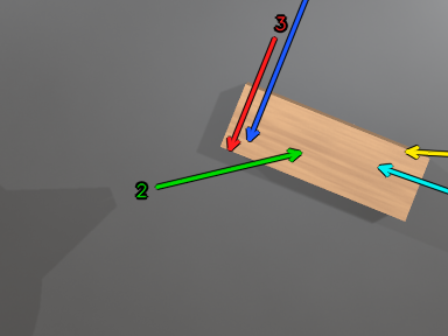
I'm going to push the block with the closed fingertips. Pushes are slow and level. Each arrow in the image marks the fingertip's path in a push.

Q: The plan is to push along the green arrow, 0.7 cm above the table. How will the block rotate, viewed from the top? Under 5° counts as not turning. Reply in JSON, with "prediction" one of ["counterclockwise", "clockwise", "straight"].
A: {"prediction": "clockwise"}
